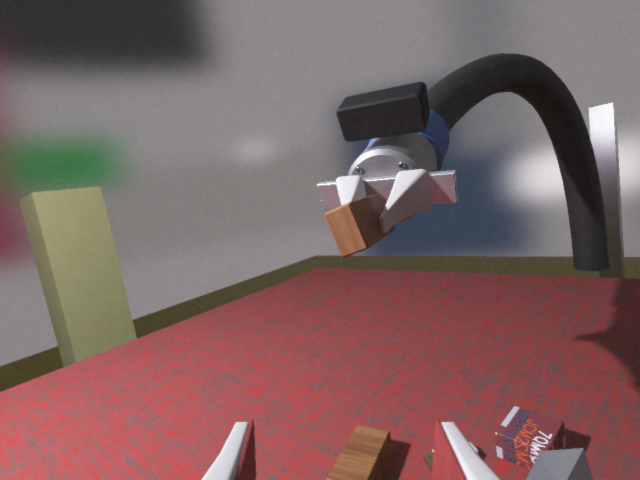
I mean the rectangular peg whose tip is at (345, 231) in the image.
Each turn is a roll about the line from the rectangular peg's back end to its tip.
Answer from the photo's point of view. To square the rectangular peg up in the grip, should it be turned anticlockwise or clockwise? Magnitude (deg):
Clockwise, 20°

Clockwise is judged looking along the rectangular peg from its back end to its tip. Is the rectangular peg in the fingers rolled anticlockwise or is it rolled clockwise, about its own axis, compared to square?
Clockwise
